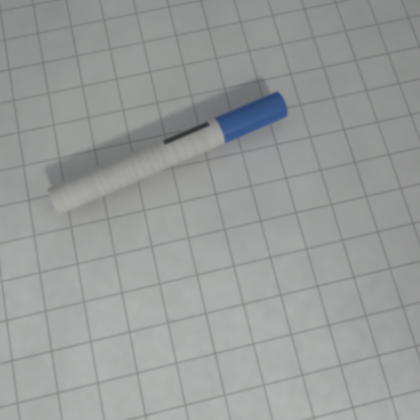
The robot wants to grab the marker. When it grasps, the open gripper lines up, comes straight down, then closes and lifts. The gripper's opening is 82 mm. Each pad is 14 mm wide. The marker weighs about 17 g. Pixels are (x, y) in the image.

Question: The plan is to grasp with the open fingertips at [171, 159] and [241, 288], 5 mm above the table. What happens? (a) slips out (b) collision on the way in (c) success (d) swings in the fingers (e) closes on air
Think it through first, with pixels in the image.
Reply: Way in: a finger hits the marker at [156, 152].
Answer: b
